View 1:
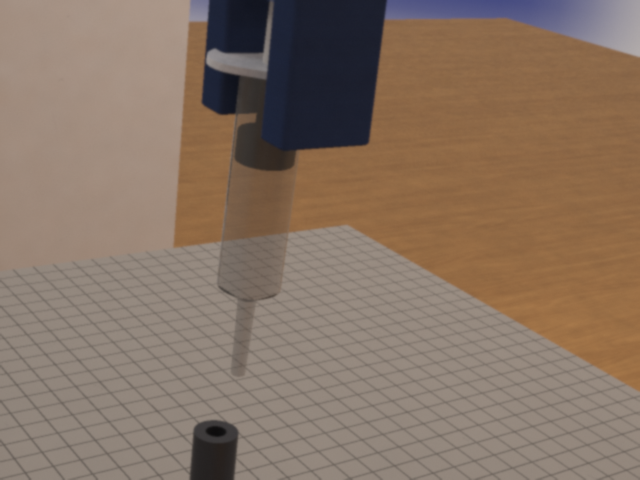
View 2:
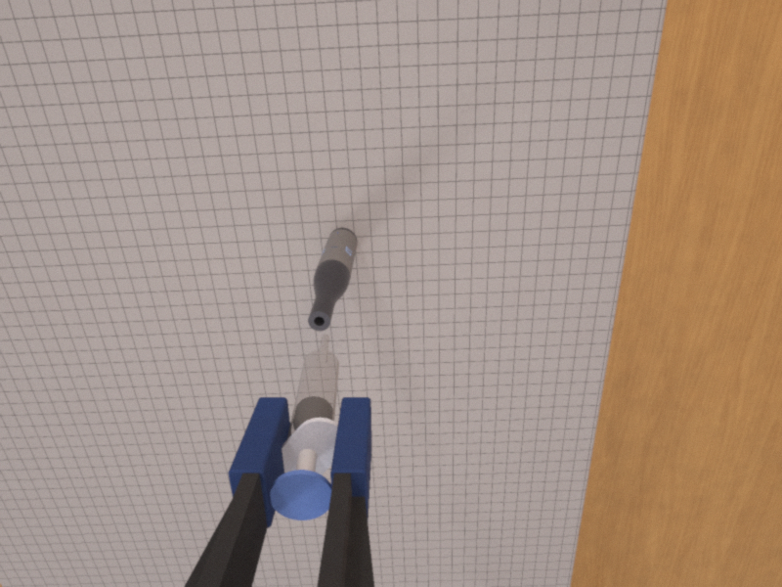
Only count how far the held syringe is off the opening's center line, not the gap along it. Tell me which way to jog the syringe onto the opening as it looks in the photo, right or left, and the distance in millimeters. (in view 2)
Left, 4 millimeters
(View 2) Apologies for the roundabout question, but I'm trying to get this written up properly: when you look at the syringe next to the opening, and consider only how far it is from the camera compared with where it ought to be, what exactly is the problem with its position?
It's too close to the camera
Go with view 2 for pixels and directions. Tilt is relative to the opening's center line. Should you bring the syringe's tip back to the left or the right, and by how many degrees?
The right, 3°
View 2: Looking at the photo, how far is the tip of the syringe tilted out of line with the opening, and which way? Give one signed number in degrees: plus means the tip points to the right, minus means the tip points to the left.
-3°
